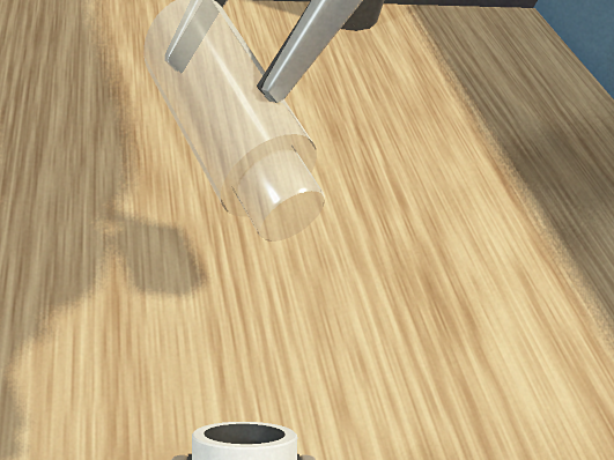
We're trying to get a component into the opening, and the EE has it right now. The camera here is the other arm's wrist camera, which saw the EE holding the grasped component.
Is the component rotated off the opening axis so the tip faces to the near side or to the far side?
near side
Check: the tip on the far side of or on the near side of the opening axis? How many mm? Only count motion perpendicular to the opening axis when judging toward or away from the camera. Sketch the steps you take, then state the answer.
Tip at [292, 217], opening at [244, 433]
Gap along the axis ≈ 58.1 mm
Pushed straight in, it lands at [290, 423]
Its miss has a component of 11.0 px to the far side
Scale that way ≈ 0.87 px/mm
Offset = 11.0 / 0.87 = 12.6 mm
So: far side, 12.6 mm
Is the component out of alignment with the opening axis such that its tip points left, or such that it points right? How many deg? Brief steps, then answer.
Tip at [292, 217]
50 mm back along its center line: [219, 97]
If it were straight, that would be at [294, 31]
The difference has a component of 76.3 px left
At about 3.41 px/mm, that's 76.3 / 3.41 = 22.4 mm
Its tail end leans asin(22.4 / 50) = 27° that way, so its tip points right
So: right, 27°
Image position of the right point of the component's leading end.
[324, 203]
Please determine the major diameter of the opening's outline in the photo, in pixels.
82 px
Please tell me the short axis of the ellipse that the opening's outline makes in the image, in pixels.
20 px
